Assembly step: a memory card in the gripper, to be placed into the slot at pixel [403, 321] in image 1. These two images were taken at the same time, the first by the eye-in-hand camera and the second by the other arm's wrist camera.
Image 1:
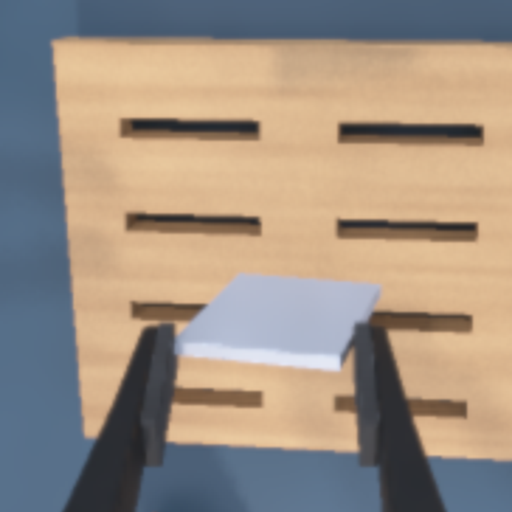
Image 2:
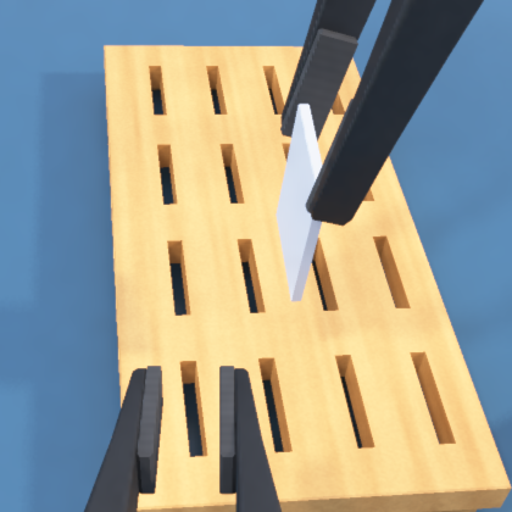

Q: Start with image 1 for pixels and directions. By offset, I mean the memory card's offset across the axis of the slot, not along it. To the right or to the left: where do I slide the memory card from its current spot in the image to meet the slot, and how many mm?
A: To the right, 17 mm
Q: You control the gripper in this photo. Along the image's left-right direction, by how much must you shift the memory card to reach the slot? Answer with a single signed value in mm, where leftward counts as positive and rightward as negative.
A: -17 mm
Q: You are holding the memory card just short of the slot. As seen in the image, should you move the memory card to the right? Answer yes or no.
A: Yes
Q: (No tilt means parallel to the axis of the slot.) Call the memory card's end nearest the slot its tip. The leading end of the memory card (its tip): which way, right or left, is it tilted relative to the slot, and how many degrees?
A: Right, 7.6°
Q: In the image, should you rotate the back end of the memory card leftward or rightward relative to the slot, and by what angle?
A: Rightward, 7.6°
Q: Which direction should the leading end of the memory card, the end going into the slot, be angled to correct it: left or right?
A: left
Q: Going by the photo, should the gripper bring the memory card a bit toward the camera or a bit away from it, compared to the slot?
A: A bit away from the camera, 11 mm.
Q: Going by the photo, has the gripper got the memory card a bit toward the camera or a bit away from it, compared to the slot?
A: A bit toward the camera, 11 mm.
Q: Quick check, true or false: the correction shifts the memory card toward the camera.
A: False
